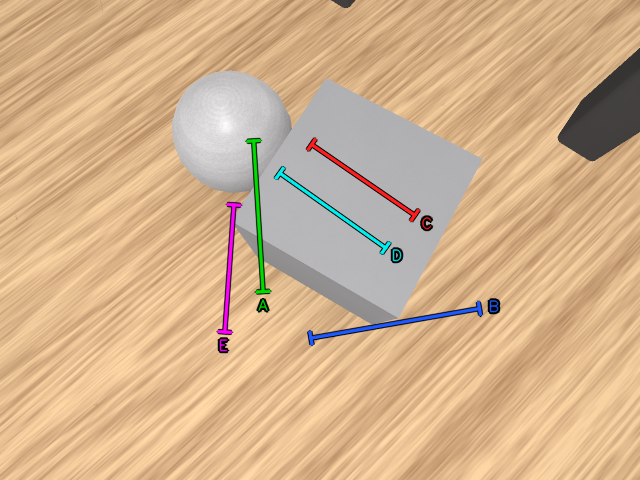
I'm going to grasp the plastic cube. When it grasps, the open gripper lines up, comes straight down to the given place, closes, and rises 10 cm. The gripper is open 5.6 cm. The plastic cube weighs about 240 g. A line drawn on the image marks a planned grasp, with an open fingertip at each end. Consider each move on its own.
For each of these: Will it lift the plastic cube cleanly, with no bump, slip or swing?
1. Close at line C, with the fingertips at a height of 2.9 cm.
No.
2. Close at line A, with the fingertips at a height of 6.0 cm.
No.
